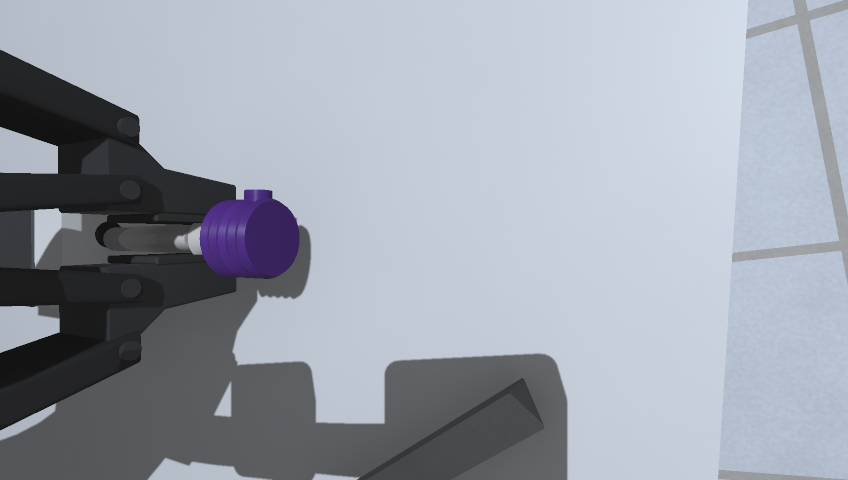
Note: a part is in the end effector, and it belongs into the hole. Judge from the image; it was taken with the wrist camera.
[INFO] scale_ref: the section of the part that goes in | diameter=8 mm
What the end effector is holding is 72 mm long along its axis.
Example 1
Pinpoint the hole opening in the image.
[109, 234]
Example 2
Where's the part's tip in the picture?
[115, 239]
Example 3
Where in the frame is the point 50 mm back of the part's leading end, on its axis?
[218, 238]
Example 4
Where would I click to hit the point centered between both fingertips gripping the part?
[211, 238]
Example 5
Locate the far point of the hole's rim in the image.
[124, 234]
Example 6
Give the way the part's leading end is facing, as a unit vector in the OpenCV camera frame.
[-0.91, 0.00, 0.42]
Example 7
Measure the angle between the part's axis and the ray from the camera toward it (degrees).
30°
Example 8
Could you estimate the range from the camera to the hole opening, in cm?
18.5 cm
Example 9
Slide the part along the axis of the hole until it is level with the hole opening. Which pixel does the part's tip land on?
[114, 239]
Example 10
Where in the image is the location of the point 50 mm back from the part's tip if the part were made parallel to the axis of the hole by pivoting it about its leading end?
[212, 238]
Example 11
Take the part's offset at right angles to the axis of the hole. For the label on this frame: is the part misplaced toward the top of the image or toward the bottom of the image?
Bottom
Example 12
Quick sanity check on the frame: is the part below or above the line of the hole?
Below
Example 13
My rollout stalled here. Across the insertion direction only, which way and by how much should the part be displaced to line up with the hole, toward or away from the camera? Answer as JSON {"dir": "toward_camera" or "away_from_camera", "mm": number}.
{"dir": "toward_camera", "mm": 1.5}
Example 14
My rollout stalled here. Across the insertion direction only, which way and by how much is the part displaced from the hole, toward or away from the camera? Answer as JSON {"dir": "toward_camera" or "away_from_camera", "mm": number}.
{"dir": "away_from_camera", "mm": 1.5}
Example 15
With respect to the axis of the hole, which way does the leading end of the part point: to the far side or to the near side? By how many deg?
Near side, 2°
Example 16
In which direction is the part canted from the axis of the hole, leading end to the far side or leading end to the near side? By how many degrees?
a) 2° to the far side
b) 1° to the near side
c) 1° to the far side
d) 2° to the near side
d
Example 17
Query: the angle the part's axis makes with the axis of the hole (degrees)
2°
